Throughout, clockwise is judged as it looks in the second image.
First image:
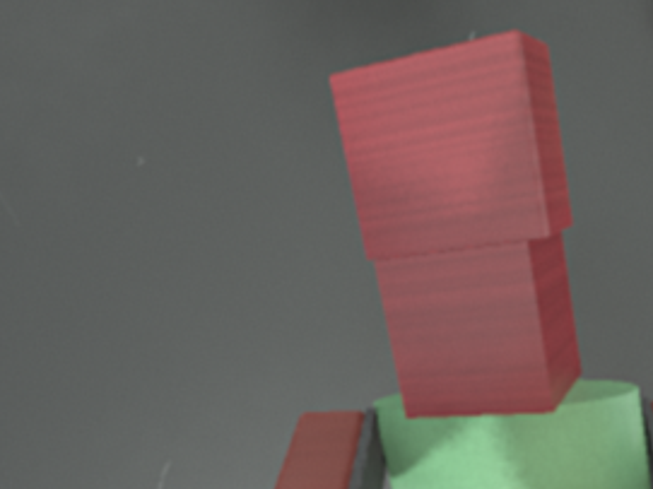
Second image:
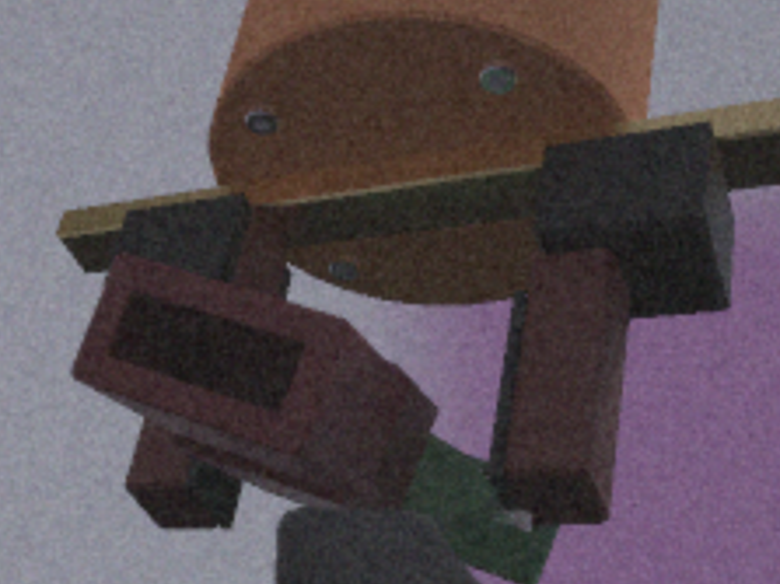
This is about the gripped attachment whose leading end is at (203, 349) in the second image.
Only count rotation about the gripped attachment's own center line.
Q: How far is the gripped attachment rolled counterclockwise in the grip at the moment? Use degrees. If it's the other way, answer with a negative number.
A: -20
